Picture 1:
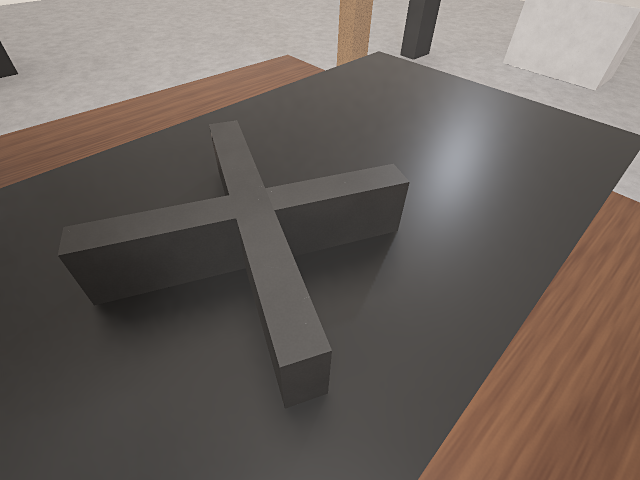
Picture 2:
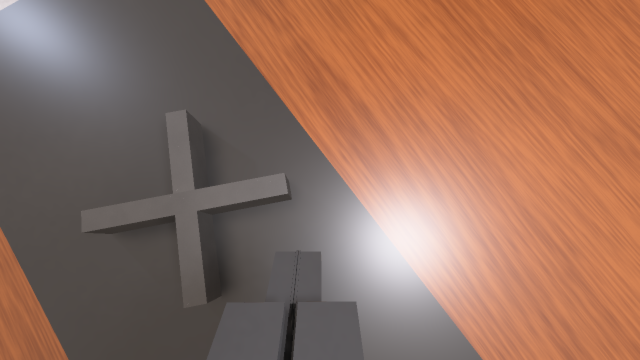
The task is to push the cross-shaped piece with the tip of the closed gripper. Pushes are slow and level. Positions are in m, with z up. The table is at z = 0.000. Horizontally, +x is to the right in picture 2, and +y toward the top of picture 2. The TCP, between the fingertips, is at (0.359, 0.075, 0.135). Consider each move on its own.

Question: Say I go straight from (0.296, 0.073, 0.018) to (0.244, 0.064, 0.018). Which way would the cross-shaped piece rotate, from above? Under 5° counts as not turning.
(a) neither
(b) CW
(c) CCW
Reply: b

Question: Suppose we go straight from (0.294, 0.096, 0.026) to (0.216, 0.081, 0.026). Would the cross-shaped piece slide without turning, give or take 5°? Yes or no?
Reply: No

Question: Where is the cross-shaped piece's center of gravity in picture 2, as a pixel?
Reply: (193, 204)

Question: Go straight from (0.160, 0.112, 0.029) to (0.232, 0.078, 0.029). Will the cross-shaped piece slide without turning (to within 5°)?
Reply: No.

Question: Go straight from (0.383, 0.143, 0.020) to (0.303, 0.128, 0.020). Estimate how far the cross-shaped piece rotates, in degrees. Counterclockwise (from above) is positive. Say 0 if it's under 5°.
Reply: 0

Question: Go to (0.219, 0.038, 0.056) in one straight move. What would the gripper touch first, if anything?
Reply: Nothing

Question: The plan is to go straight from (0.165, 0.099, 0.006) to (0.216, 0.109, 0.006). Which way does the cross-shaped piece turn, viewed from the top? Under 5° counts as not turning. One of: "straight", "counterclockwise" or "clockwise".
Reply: straight

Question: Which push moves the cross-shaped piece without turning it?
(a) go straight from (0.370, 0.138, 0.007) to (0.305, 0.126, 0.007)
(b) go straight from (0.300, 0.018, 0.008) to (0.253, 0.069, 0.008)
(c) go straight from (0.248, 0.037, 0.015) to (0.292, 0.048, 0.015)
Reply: (a)

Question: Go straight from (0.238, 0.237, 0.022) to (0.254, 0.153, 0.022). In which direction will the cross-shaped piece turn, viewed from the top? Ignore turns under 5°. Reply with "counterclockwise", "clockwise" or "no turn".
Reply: no turn

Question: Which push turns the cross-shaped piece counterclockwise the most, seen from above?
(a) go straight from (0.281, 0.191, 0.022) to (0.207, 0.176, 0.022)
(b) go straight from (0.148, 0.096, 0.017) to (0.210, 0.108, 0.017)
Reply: (a)
